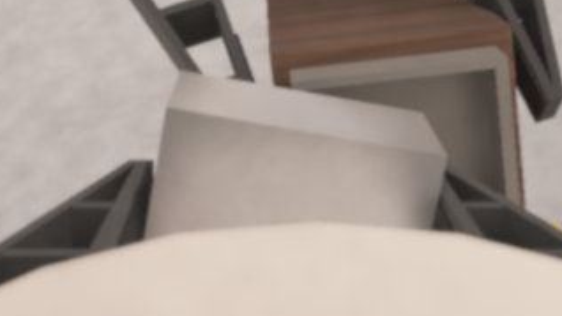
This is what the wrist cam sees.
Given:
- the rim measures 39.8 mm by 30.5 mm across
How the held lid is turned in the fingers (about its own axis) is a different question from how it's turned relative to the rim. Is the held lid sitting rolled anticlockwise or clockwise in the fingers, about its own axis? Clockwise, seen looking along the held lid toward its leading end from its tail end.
Clockwise

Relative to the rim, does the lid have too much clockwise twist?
Yes.

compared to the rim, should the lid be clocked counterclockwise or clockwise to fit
counterclockwise
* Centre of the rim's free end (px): (407, 149)
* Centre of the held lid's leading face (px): (284, 181)
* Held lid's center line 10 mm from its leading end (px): (285, 202)
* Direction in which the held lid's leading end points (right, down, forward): [0.03, -0.16, 0.99]
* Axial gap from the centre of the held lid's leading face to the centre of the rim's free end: 9.4 mm
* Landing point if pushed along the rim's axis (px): (282, 163)
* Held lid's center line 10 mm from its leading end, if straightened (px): (285, 201)
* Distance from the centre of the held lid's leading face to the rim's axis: 23.3 mm
